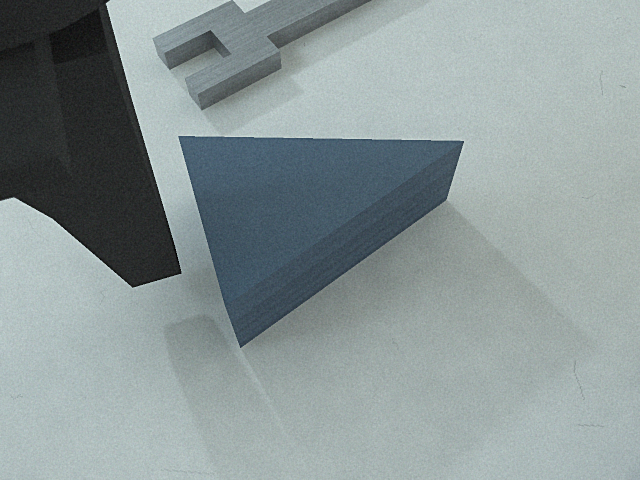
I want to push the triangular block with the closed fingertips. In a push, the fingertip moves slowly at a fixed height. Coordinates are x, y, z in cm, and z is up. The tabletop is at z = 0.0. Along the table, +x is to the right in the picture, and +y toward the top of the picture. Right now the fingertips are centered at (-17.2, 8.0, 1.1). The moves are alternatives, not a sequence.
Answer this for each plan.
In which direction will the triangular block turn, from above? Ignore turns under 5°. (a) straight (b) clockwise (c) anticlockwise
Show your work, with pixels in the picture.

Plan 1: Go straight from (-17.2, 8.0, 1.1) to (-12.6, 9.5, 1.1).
Center of mass: (294, 218)
Path: (155, 269) to (301, 227)
The line of the push goes through the center of mass.
That leaves almost no lever to turn it.
Answer: a

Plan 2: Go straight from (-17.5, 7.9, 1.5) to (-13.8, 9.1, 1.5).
Center of mass: (294, 218)
Path: (138, 265) to (262, 230)
The line of the push goes through the center of mass.
That leaves almost no lever to turn it.
Answer: a
